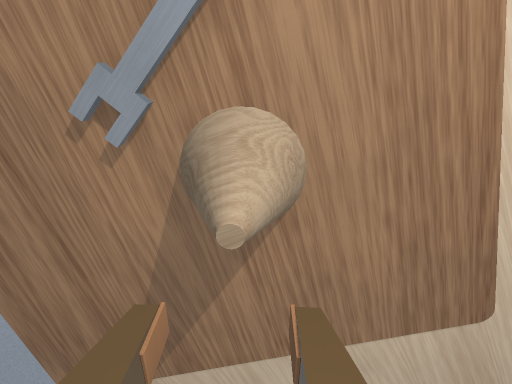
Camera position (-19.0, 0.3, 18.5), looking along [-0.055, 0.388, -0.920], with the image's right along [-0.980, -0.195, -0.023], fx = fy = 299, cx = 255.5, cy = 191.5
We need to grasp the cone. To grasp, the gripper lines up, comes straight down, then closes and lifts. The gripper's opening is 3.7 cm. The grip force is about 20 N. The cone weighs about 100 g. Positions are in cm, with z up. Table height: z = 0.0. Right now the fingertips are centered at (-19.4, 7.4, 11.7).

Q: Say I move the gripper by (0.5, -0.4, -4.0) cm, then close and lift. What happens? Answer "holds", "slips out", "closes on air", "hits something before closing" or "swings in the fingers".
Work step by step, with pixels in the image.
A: Open fingertips: (183, 234) and (271, 235)
Their height above the table: 7.7 cm
Way in: clear.
The fingers overlap it by 0.4 cm from their tips.
Width at the pads: 1.4 cm
Once gripped, the pads press on it about 25° from head-on.
Weight: about 100 g
Center of mass: (240, 184), 0.2 cm horizontally from the middle of where it's gripped
The pads can hold that.
Answer: holds

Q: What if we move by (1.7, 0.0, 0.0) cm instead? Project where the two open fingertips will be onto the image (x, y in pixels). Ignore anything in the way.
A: (112, 307) and (235, 309)

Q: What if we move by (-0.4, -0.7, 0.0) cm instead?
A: (182, 301) and (308, 303)

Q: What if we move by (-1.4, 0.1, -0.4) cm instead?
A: (214, 316) and (330, 318)

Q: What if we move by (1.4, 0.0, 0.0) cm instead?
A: (121, 309) and (244, 311)

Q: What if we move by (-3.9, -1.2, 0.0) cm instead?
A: (302, 309) and (429, 311)

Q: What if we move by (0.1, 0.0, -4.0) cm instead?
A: (193, 243) and (280, 245)
